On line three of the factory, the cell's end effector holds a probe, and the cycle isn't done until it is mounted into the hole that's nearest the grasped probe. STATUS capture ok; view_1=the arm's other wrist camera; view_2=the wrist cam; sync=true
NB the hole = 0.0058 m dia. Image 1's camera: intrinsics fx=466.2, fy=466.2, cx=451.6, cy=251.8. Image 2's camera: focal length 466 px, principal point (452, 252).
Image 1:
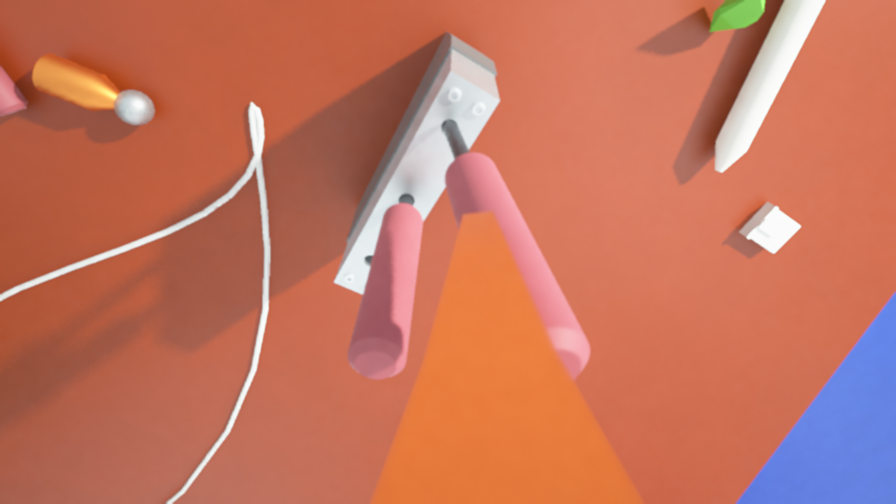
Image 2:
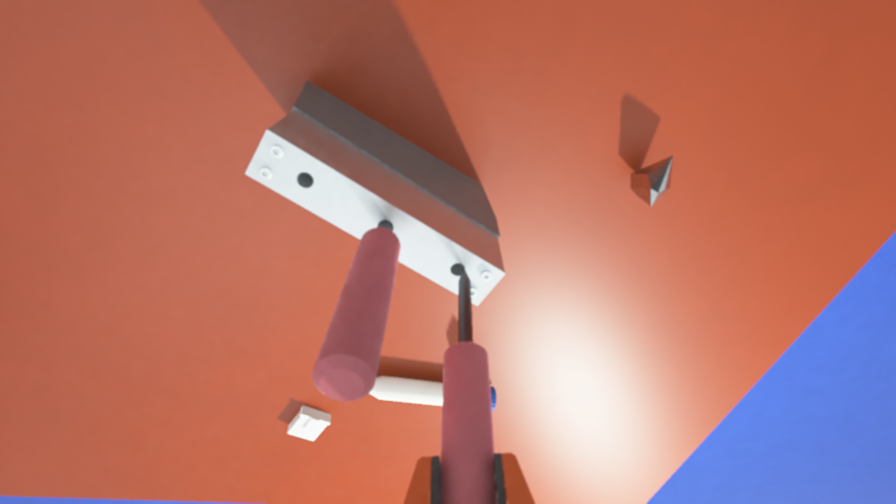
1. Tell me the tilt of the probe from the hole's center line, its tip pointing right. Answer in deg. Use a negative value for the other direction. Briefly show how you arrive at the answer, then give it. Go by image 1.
Tip at (447, 121)
50 mm back along its center line: (478, 196)
If it were straight, that would be at (443, 196)
The difference has a component of 34.7 px right
At about 4.36 px/mm, that's 34.7 / 4.36 = 8.0 mm
Its rear end leans asin(8.0 / 50) = 9° that way, so its tip points left
Answer: -9
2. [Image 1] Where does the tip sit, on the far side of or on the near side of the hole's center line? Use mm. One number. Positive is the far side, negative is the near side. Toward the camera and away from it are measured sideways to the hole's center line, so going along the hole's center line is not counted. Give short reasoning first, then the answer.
Image 1: tip at (447, 121), hole at (449, 128)
Image 2: tip at (464, 269), hole at (457, 269)
Let g be the gap along the axis, d the offset away from image 1's camera, and s the offset to the right in image 1
s ≈ -0.7 mm
In image 1 it looks -2.1 mm out along the axis: 0.35 g + 0.94 d + 0.01 s = -2.1
In image 2 it looks -0.1 mm out along the axis: 0.51 g - 0.14 d + 0.85 s = -0.1
Solving: g = 0.3 mm, d = -2.3 mm
Answer: -2.3
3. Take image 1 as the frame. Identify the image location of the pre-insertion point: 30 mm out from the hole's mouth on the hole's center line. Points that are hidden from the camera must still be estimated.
(447, 168)
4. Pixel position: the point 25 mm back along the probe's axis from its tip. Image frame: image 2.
(465, 319)
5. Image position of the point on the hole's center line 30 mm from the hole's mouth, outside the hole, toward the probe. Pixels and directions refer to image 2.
(459, 319)
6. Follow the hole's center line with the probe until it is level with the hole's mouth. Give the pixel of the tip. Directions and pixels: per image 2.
(464, 268)
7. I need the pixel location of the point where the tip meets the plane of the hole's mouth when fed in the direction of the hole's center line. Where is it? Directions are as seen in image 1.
(447, 120)
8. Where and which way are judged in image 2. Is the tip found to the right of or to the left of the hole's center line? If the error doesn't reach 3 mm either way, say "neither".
neither
